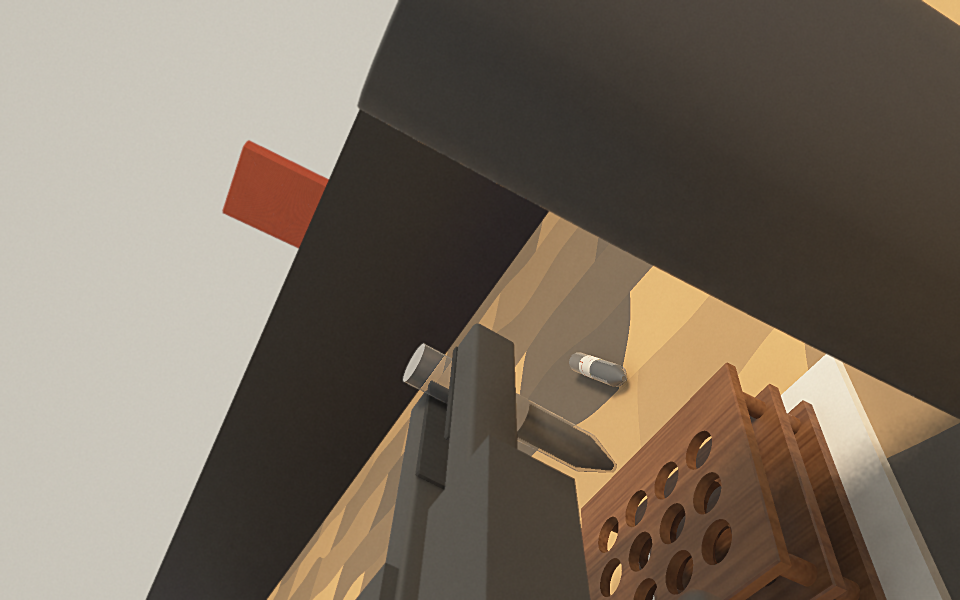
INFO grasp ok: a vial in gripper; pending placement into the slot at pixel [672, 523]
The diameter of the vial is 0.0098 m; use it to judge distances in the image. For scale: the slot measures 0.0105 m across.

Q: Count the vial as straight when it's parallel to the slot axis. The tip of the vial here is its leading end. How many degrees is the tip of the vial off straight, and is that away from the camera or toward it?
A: 2°, away from the camera
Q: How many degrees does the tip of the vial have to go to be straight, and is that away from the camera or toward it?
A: 2°, toward the camera
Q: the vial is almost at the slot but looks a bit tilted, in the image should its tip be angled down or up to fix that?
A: its tip should be angled up.
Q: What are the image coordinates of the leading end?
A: (614, 468)
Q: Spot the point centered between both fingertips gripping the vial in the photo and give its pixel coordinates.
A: (461, 375)
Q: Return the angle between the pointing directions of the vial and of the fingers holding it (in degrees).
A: 90°
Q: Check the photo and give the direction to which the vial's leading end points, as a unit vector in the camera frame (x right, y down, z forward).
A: [0.85, 0.48, 0.24]
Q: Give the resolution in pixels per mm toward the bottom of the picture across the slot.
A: 4.1
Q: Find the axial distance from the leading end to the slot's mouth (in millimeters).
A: 20.2 mm
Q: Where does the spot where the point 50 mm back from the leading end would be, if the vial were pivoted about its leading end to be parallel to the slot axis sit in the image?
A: (431, 387)
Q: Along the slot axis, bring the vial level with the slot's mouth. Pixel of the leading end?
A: (682, 498)
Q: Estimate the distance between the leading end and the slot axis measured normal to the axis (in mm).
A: 6.7 mm
